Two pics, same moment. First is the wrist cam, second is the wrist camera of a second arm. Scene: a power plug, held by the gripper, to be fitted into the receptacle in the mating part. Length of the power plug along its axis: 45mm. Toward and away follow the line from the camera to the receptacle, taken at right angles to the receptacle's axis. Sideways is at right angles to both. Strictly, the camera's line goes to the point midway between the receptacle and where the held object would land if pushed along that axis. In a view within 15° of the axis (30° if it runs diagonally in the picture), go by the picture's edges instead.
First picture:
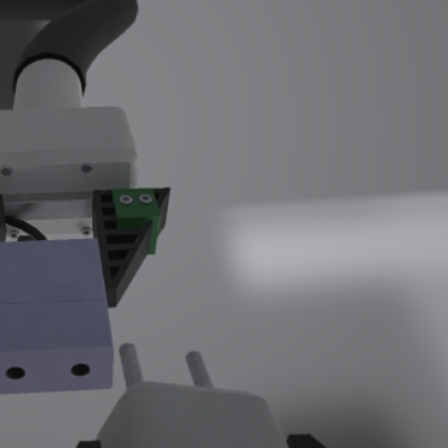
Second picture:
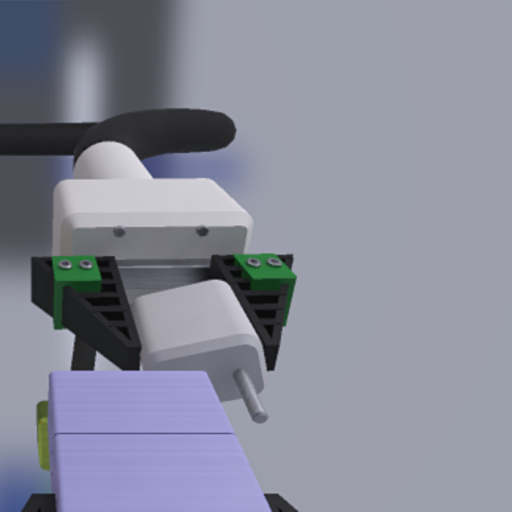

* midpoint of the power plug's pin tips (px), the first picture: (160, 350)
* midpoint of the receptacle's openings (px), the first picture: (47, 371)
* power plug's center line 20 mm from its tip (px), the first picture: (185, 437)
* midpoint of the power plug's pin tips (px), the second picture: (225, 425)
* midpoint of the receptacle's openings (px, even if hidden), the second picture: (125, 401)
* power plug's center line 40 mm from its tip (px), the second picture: (185, 321)
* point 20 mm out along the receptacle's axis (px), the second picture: (111, 342)
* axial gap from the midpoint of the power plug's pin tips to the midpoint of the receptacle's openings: 7.1 mm
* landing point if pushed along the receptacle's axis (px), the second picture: (236, 449)
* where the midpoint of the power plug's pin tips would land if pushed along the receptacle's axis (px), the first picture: (154, 327)
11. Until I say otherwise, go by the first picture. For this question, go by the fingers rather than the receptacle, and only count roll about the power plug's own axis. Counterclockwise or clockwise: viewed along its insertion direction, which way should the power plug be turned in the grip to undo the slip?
It should be turned counterclockwise in the grip.
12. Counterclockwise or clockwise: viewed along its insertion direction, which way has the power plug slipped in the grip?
It has slipped clockwise in the grip.
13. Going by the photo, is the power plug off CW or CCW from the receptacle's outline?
It's off 18° CW.
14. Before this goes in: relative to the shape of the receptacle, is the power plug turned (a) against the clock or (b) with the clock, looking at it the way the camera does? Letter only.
b
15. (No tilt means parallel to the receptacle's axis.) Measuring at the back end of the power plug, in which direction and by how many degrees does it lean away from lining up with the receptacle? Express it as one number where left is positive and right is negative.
-2°
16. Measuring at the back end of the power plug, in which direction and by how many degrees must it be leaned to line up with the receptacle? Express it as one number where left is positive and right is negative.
+2°
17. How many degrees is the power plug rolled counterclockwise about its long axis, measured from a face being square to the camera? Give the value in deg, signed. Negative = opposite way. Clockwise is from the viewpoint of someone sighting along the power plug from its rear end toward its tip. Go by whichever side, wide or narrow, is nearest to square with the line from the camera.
-33
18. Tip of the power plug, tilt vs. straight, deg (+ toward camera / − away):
3°
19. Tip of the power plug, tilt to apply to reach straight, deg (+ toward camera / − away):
-3°
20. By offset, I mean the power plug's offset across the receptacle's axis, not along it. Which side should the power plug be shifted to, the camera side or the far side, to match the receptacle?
The far side, 14.1 mm.
